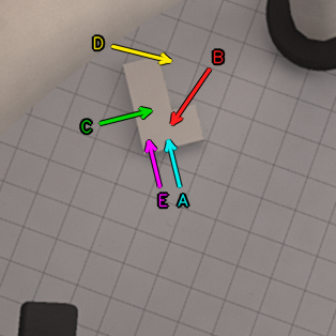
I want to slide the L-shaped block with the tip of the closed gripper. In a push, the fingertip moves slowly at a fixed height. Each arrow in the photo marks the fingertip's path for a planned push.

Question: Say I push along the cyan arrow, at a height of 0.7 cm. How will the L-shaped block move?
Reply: It slides along with almost no turn.
